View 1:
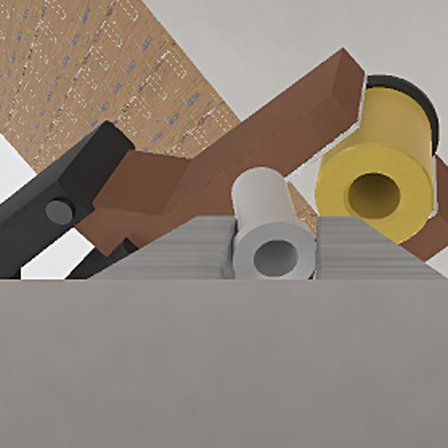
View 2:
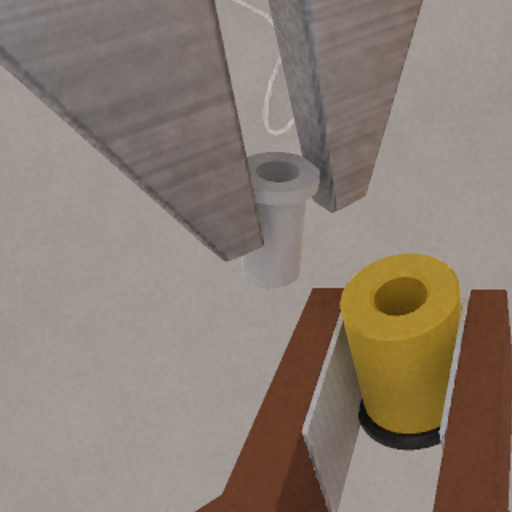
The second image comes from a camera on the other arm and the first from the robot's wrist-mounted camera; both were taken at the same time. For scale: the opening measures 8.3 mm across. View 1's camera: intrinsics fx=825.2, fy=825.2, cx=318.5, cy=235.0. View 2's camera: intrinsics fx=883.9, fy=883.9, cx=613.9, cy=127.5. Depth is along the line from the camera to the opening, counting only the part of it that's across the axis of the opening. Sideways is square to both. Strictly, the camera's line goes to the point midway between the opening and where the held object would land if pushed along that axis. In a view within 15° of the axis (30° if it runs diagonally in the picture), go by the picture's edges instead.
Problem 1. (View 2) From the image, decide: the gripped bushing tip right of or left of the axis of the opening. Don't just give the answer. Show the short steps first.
Tip at (271, 271), opening at (400, 293)
Gap along the axis ≈ 12.1 mm
Pushed straight in, it lands at (288, 328)
Its miss has a component of 116.8 px left
Scale that way ≈ 6.81 px/mm
Offset = 116.8 / 6.81 = 17.2 mm
=> Left

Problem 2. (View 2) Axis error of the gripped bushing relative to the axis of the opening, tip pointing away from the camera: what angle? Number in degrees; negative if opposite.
-5

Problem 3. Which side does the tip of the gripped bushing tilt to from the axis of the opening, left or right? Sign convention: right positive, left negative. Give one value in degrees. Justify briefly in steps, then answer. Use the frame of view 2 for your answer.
Tip at (271, 271)
10 mm back along its center line: (275, 213)
If it were straight, that would be at (255, 219)
The difference has a component of 20.6 px right
At about 7.8 px/mm, that's 20.6 / 7.8 = 2.6 mm
Its back end leans asin(2.6 / 10) = 15° that way, so its tip points left
=> -15
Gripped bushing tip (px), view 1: (259, 192)
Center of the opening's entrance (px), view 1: (373, 198)
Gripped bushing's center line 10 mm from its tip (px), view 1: (269, 229)
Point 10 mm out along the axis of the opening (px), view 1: (371, 230)
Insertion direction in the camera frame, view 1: [0.10, -0.51, 0.85]
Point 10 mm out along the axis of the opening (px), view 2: (391, 247)
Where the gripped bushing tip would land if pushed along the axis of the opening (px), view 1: (272, 155)
